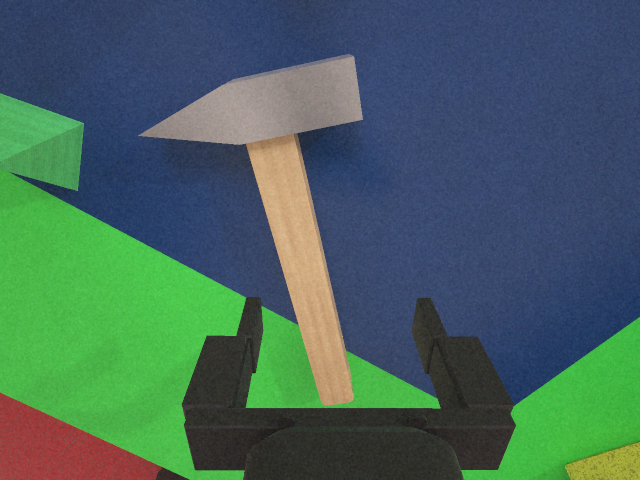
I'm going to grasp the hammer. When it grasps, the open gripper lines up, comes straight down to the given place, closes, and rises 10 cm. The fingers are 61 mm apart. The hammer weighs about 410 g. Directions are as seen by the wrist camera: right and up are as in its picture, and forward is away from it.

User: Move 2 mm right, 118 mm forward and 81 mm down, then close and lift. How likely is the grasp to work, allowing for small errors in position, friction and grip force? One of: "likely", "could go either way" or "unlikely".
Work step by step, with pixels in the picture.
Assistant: Open fingertips: (290, 394) and (375, 395)
Their height above the table: 6 mm
Way in: clear.
The fingers overlap it by 13 mm from their tips.
They meet a corner or a slope.
That's too steep for friction to hold.
Answer: unlikely

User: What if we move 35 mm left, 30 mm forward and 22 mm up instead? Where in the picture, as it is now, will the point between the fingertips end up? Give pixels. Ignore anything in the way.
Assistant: (261, 256)

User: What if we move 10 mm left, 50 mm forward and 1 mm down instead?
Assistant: (314, 298)

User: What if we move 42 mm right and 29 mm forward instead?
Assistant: (422, 302)

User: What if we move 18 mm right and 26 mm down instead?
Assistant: (383, 379)

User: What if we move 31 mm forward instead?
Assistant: (335, 302)

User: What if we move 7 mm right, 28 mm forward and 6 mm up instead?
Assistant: (349, 290)

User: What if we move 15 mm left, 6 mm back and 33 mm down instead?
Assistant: (299, 402)

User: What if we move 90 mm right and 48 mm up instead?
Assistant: (563, 196)
